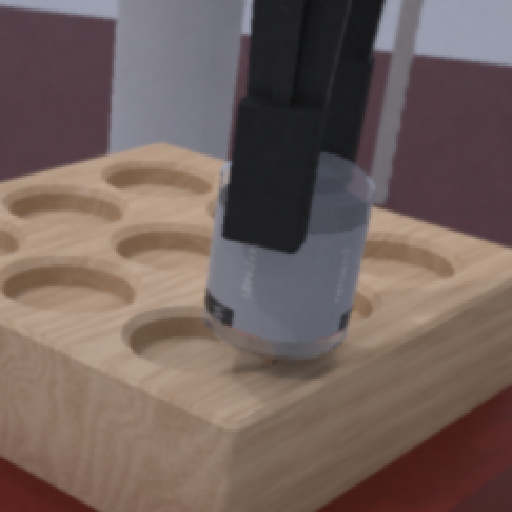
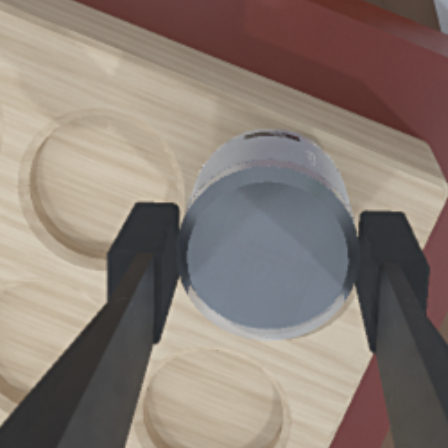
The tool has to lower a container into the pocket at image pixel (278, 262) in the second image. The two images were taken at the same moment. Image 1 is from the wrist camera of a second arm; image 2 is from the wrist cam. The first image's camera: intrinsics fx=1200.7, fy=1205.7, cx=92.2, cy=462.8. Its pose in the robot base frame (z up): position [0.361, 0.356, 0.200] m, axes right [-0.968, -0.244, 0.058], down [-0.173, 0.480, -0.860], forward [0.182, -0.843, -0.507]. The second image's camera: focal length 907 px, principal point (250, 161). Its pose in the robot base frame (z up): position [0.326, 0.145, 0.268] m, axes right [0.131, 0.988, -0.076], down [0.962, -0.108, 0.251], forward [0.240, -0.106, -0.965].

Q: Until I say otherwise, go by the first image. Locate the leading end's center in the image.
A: (273, 330)
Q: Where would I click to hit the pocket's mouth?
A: (202, 338)
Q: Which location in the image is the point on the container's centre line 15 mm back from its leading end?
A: (284, 261)
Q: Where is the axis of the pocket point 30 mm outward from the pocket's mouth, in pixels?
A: (218, 196)
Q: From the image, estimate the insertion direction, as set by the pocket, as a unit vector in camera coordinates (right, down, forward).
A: [-0.06, 0.86, 0.51]
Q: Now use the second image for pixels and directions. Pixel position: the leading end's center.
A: (269, 200)
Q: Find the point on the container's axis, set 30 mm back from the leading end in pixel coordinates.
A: (267, 252)
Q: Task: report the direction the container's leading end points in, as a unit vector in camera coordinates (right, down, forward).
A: [0.03, -0.23, 0.97]
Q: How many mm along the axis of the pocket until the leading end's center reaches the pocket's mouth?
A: 4 mm
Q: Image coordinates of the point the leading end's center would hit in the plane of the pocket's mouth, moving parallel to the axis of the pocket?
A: (270, 194)
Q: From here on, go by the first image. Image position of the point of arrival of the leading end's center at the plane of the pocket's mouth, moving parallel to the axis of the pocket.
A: (270, 349)
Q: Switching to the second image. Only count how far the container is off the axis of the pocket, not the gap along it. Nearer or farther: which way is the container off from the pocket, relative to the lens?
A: Nearer
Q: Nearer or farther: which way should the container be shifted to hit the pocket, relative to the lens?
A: Farther
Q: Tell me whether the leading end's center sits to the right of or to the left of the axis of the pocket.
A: left
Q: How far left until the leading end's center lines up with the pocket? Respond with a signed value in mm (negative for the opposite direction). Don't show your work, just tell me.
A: -4
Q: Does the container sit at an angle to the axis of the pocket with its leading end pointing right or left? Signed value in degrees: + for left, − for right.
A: 2.4
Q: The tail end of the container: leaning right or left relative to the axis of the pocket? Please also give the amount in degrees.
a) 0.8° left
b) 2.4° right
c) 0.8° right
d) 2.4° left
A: b
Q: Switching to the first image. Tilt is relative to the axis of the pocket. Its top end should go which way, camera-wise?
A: Away from the camera.
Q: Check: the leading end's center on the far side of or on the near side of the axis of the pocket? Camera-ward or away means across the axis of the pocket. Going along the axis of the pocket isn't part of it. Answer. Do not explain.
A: near side
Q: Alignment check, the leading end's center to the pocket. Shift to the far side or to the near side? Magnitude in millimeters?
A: far side, 1 mm
